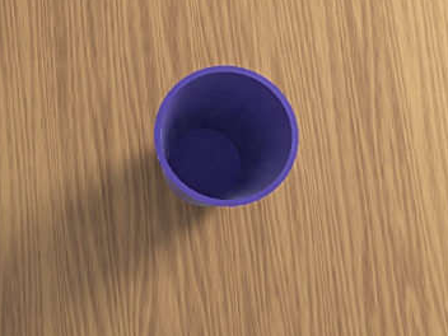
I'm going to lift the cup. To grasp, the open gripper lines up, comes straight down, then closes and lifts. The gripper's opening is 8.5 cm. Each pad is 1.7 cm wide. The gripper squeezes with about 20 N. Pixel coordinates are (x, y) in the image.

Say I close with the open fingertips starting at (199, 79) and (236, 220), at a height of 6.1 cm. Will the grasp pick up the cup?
Yes.
